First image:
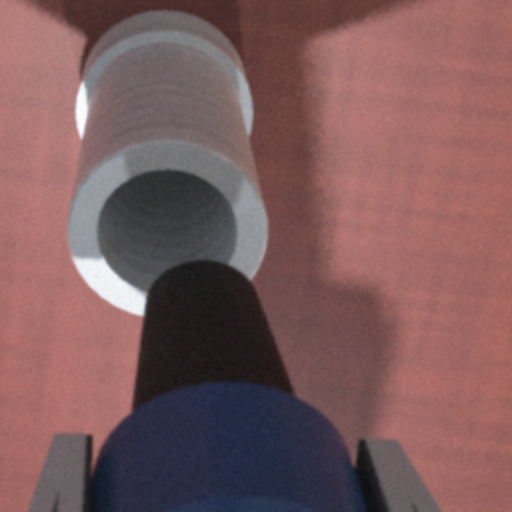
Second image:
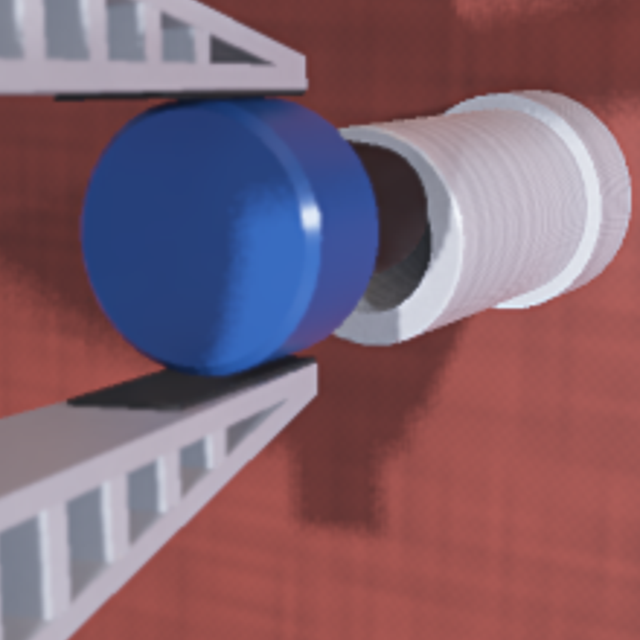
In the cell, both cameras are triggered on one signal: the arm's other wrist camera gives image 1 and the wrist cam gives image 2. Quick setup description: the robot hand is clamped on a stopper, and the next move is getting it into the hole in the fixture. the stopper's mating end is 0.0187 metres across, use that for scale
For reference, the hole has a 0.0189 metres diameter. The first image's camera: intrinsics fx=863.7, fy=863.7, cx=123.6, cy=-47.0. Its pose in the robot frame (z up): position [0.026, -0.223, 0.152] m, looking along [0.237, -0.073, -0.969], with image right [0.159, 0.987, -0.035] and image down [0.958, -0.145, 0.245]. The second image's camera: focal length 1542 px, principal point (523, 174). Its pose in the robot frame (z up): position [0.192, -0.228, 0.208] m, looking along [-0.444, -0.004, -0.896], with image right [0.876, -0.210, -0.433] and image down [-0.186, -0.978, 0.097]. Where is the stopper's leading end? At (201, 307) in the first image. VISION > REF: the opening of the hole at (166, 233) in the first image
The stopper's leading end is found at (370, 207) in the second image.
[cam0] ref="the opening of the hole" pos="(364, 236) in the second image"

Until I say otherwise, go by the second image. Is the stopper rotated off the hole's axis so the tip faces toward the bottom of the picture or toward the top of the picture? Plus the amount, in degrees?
1° down
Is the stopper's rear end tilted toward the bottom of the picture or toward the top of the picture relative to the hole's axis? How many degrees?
1° up
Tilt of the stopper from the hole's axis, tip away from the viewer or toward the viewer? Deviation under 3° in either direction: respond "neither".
Away
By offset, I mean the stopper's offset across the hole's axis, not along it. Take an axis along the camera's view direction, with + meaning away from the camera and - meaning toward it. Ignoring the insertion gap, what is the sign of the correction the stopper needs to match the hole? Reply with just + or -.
+
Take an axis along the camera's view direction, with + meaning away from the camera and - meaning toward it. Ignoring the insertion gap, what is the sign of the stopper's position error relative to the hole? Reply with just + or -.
-
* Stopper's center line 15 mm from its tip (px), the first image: (213, 404)
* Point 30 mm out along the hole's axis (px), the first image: (170, 401)
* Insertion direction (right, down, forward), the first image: [0.04, -0.25, 0.97]
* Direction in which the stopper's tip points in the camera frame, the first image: [0.00, -0.33, 0.94]
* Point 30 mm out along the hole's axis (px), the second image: (212, 275)
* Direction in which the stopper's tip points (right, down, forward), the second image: [0.35, -0.06, 0.93]
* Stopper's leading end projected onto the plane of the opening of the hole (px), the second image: (402, 199)
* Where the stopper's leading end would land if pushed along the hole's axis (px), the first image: (198, 272)
